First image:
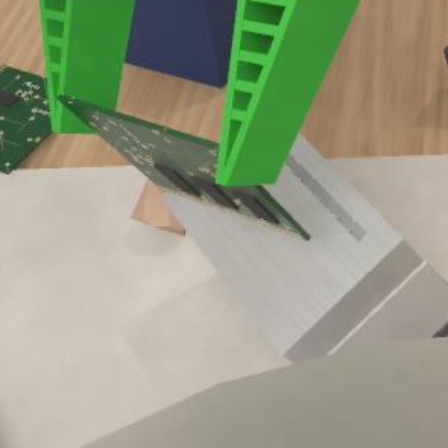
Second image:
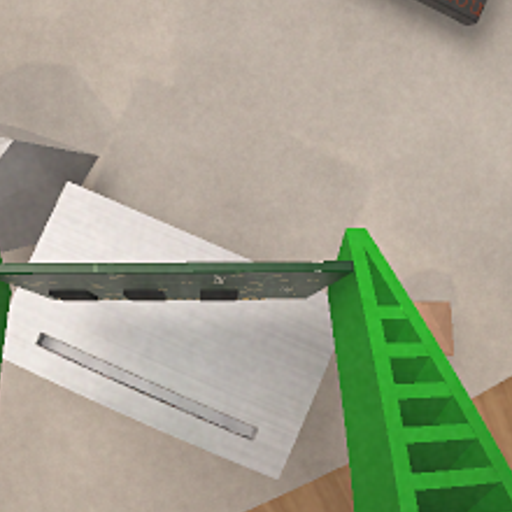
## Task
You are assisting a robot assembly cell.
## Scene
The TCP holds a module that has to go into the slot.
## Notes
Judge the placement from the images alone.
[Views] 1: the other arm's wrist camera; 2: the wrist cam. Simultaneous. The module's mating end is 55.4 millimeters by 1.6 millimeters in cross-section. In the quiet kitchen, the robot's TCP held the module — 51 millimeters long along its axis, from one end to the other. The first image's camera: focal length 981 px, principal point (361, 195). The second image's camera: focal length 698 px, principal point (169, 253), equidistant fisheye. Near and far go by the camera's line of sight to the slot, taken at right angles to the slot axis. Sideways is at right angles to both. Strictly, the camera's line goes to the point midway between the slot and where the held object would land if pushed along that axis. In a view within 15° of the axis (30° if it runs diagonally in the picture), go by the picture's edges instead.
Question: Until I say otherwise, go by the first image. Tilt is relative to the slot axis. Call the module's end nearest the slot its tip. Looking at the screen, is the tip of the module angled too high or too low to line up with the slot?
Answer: Too low
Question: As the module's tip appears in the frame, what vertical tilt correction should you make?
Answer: Tip tilted up
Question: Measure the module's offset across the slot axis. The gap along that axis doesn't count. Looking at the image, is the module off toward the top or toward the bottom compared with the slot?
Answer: It's off toward the bottom of the image.
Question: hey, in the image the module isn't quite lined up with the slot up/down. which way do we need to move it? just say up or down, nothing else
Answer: up
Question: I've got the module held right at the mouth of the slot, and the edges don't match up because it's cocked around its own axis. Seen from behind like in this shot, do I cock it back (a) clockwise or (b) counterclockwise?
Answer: a
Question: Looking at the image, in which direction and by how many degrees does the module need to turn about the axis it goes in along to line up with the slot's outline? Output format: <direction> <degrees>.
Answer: clockwise 24
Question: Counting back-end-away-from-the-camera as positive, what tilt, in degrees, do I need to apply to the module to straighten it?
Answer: 3 degrees
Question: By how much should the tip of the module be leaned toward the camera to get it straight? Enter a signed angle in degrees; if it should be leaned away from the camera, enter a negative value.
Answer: 3°
